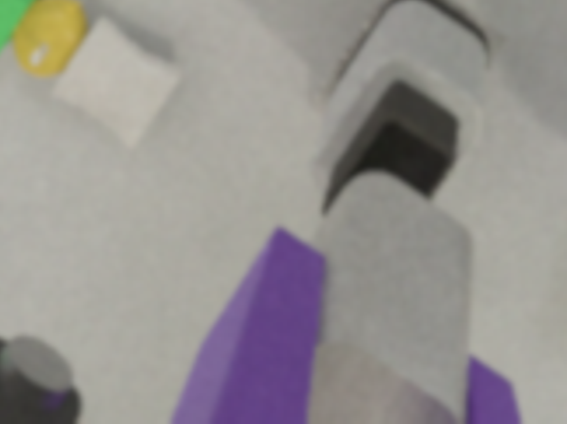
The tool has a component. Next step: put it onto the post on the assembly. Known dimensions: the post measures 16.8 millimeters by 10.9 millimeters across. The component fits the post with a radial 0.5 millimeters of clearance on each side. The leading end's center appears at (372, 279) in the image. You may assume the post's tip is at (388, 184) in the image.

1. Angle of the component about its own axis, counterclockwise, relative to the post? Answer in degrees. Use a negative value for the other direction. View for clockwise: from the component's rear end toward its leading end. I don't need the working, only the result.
0
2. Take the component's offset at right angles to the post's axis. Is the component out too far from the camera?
No
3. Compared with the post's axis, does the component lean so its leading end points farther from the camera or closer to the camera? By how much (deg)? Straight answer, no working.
0°
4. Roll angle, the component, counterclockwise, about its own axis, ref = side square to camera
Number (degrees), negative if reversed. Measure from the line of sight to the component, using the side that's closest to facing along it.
-22
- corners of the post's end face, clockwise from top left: (388, 106), (461, 155), (388, 262), (315, 213)
